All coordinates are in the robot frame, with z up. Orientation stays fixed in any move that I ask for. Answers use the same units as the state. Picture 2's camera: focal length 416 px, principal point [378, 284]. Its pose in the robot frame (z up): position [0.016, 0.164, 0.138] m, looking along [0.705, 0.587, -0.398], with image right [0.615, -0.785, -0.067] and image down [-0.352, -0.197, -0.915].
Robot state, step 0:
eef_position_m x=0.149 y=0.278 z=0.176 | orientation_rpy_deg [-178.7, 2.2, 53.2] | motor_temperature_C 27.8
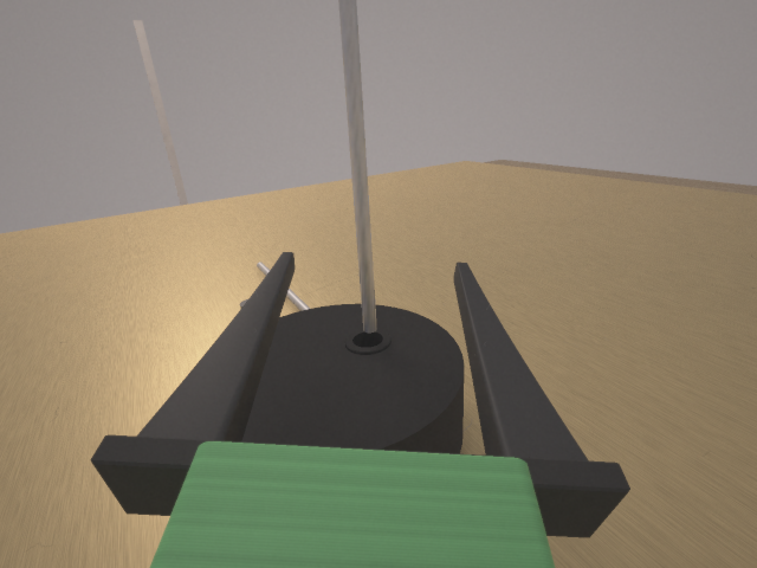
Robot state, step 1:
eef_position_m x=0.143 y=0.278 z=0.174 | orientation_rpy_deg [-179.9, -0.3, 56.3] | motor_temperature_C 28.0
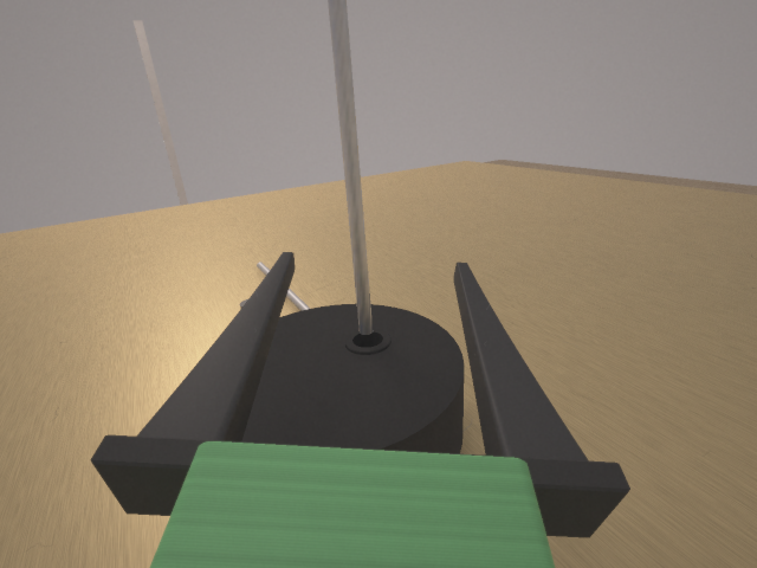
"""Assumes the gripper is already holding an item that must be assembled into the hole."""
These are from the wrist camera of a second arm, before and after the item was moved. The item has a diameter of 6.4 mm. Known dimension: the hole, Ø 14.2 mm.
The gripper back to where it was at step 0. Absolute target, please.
x=0.149 y=0.278 z=0.176
